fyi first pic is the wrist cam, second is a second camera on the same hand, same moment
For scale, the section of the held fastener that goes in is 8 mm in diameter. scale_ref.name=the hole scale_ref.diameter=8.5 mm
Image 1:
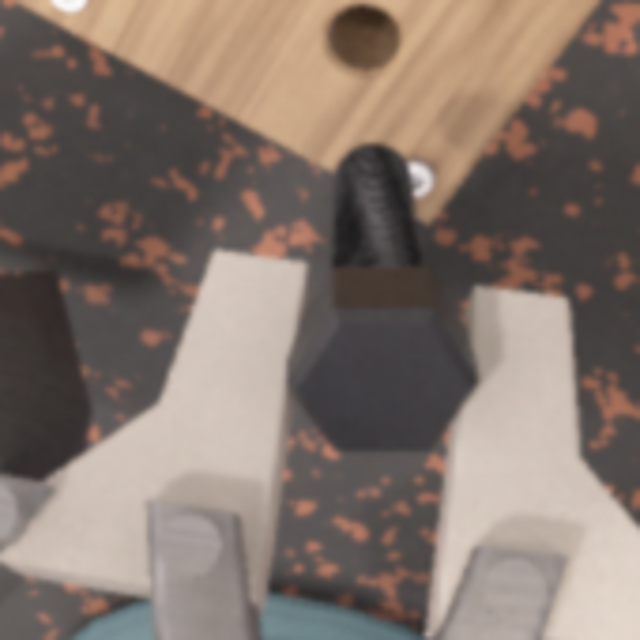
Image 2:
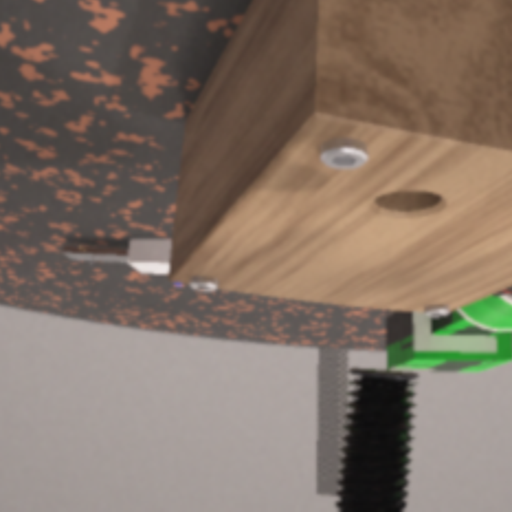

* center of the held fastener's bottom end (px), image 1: [372, 177]
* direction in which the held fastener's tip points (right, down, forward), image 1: [-0.06, -0.44, 0.90]
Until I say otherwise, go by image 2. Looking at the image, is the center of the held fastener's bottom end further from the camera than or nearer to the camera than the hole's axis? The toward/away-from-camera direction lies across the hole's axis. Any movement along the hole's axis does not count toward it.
nearer
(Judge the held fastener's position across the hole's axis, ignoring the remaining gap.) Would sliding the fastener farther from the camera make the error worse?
No
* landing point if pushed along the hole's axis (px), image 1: [390, 78]
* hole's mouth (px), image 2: [408, 205]
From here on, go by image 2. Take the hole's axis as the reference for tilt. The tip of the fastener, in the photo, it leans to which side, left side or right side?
right
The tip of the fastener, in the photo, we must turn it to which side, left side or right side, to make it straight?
left
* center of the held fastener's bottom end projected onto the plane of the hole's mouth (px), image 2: [381, 192]
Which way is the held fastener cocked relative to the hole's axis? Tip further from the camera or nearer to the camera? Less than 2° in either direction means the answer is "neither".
nearer
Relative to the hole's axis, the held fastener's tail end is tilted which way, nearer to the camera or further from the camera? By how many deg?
10° further
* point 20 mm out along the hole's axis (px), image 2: [413, 362]
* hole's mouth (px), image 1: [364, 40]
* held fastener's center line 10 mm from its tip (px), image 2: [375, 458]
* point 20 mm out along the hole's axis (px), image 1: [343, 127]
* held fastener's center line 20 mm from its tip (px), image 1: [377, 267]
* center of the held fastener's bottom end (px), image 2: [384, 370]
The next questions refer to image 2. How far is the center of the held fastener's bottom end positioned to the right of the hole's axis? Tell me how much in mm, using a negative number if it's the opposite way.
-3.2
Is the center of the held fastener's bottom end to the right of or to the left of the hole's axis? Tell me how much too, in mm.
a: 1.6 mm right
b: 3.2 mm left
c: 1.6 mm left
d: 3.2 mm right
b
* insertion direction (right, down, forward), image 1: [0.06, -0.57, 0.82]
